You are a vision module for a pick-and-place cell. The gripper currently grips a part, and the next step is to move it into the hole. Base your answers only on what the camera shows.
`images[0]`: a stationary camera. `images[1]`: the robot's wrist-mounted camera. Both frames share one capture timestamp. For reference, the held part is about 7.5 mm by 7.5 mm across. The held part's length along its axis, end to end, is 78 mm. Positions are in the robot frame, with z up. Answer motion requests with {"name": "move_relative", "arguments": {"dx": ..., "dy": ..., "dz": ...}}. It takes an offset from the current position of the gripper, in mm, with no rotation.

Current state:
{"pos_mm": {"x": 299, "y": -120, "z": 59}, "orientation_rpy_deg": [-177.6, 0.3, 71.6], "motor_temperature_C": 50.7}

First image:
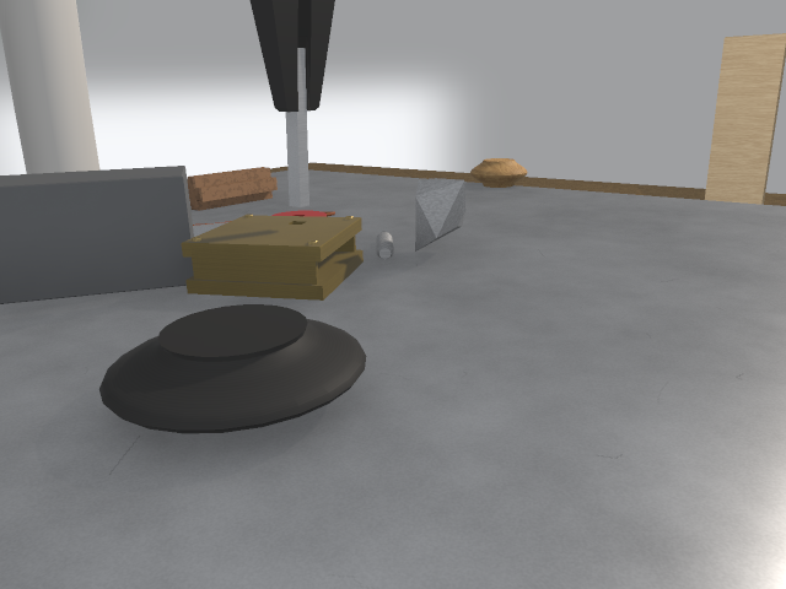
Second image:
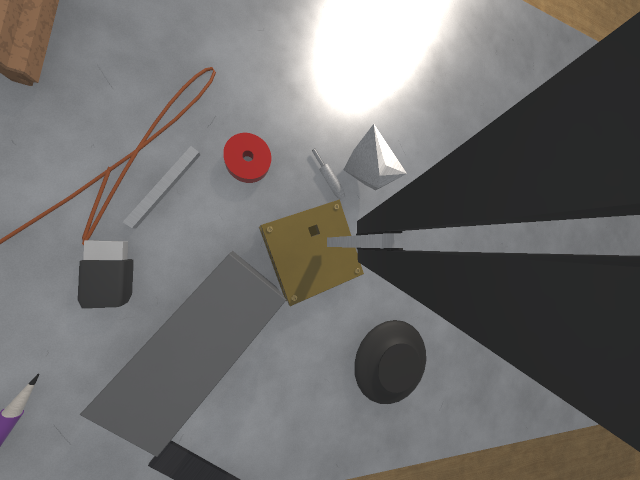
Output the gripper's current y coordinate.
-120 mm
